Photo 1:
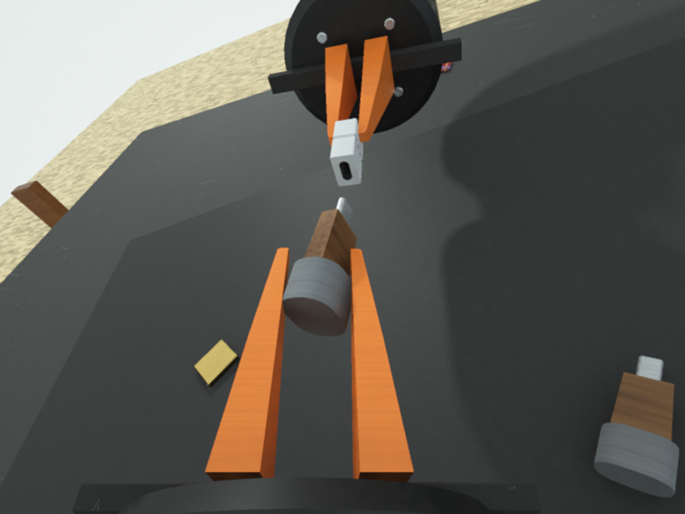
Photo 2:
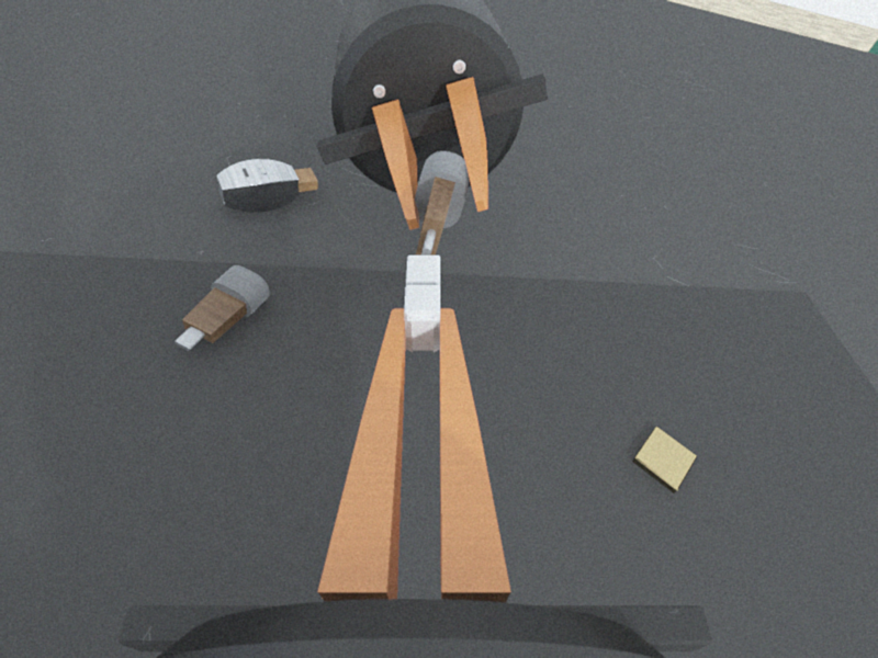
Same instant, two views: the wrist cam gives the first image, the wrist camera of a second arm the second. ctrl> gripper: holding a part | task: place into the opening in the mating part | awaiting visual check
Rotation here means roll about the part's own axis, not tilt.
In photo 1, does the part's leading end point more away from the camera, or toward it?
Away
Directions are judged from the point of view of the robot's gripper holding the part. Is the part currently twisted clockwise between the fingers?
No
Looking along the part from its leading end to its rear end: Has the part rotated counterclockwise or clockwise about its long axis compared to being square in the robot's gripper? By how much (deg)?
28 degrees clockwise
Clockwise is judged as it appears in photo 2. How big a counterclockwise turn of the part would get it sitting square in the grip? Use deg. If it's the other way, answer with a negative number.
+28
